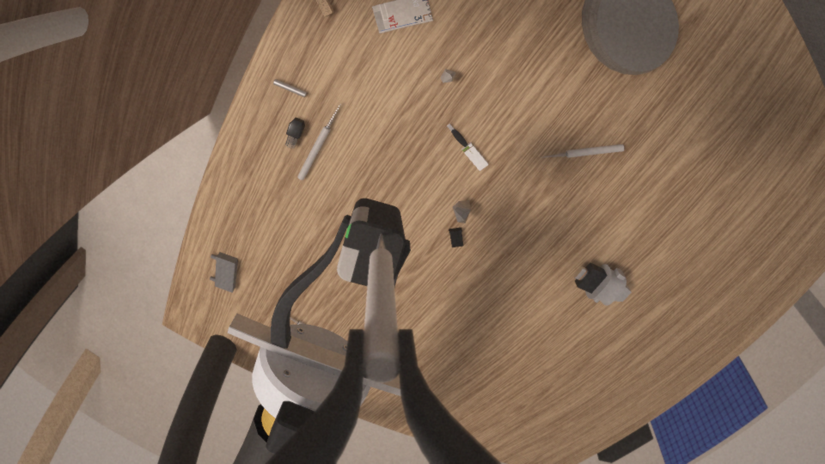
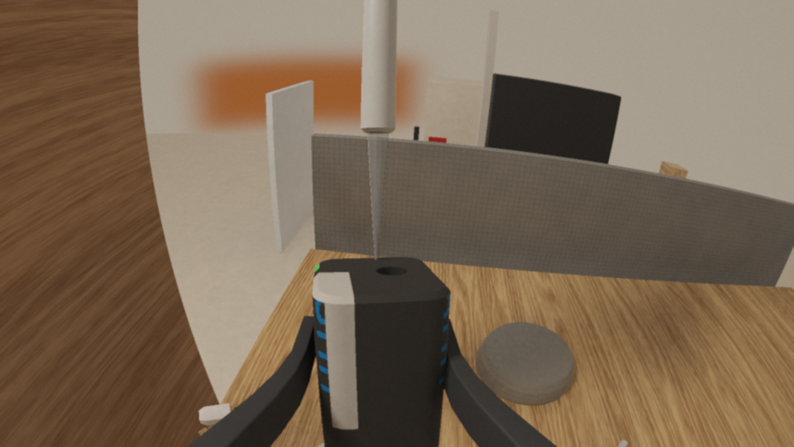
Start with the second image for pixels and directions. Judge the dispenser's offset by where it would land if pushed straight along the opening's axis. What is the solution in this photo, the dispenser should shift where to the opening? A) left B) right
B
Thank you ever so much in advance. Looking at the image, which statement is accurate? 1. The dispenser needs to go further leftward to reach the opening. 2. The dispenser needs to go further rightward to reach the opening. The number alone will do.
2
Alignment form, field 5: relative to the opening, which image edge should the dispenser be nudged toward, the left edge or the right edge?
Right edge
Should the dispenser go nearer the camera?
Yes
